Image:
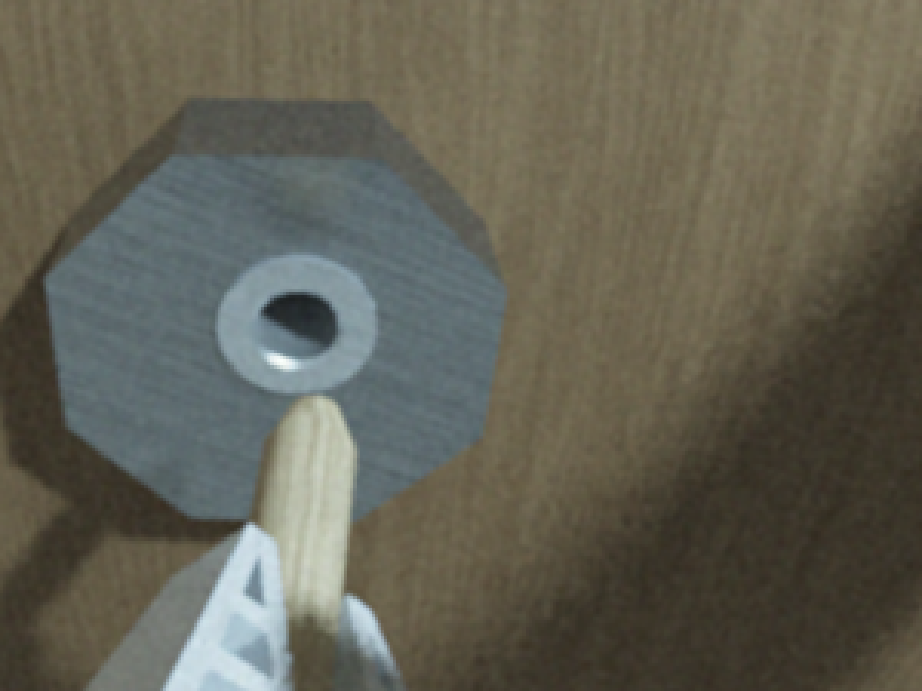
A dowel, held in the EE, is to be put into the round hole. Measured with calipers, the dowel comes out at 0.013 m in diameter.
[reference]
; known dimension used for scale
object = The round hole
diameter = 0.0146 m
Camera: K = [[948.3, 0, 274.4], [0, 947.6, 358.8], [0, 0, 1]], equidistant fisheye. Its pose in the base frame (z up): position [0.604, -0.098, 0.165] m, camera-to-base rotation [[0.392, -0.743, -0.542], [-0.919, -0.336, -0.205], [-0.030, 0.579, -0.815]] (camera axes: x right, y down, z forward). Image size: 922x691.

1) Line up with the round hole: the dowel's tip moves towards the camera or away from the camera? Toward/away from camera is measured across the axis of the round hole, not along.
away
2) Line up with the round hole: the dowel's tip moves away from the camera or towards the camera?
away
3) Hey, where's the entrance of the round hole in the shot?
(296, 329)
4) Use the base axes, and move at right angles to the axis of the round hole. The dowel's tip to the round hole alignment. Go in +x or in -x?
-x
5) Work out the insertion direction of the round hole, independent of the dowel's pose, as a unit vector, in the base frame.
[0.00, 0.00, -1.00]
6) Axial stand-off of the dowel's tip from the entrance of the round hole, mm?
29.4 mm
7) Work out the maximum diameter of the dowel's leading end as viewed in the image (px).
52 px
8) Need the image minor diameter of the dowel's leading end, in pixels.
38 px
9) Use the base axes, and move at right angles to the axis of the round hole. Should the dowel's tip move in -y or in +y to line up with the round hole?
+y
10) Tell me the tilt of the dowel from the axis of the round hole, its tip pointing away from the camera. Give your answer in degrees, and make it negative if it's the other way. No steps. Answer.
-5
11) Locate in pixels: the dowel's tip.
(314, 415)
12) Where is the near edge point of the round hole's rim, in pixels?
(296, 294)
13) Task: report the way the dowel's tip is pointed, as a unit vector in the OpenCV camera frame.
[0.13, -0.64, 0.76]
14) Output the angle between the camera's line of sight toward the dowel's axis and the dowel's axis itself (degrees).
44 deg
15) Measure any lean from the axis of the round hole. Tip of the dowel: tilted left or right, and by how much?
Right by 6°
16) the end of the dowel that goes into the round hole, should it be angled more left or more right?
left
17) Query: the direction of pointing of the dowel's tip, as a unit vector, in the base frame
[0.12, -0.06, -0.99]
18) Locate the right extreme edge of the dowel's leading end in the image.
(340, 417)
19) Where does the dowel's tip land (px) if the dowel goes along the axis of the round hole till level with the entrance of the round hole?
(314, 307)
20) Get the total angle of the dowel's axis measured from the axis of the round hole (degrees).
8 deg
